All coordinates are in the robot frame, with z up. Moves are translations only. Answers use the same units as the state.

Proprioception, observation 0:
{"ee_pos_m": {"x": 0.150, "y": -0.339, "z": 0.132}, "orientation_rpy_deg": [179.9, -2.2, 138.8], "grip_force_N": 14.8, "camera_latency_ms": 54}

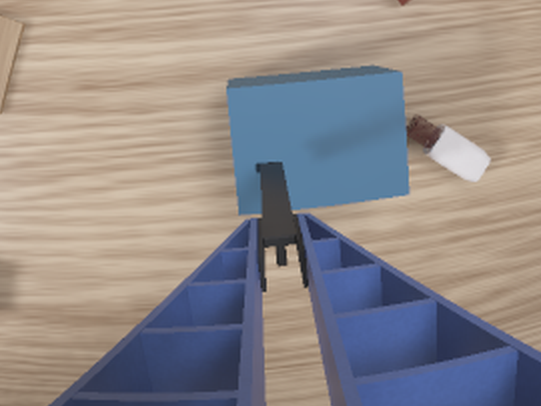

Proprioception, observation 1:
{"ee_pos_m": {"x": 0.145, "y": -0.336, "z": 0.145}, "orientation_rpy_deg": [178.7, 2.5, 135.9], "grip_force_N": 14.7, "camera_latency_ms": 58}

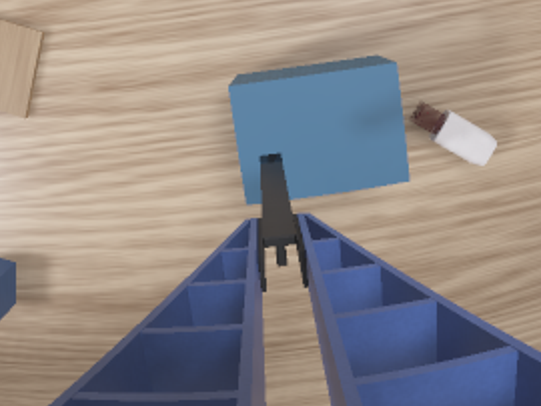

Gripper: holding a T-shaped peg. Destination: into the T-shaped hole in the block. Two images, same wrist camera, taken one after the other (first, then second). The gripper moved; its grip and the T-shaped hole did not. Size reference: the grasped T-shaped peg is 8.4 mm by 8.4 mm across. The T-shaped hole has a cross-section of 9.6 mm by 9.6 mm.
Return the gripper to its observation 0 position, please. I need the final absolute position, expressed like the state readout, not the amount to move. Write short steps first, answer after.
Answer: Now at {"x": 0.145, "y": -0.336, "z": 0.145}
Move by {"x": 0.005, "y": -0.003, "z": -0.013}
x: 0.145 + 0.005 = 0.150
y: -0.336 - 0.003 = -0.339
z: 0.145 - 0.013 = 0.132
Final answer: {"x": 0.150, "y": -0.339, "z": 0.132}
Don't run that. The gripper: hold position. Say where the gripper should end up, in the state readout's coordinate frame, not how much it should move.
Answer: {"x": 0.145, "y": -0.336, "z": 0.145}
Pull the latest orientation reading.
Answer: [178.7, 2.5, 135.9]
